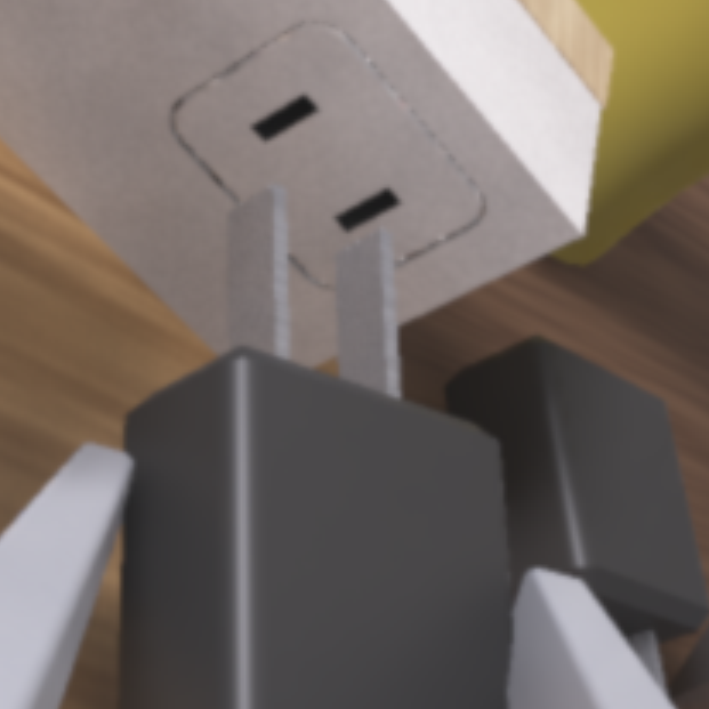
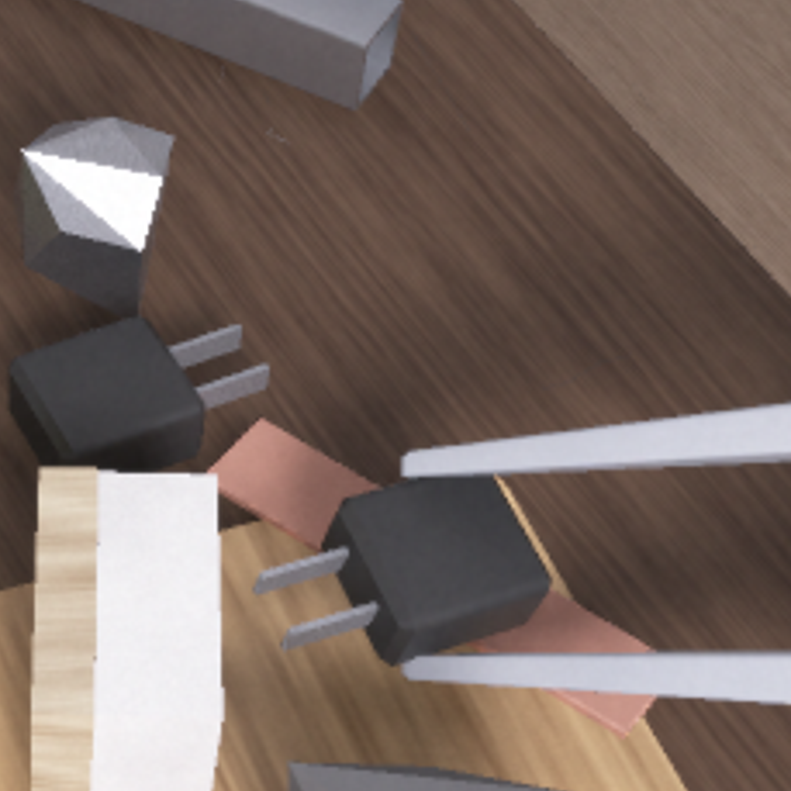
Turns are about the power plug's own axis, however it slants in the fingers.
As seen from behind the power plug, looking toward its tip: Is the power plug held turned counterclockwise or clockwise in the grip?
clockwise
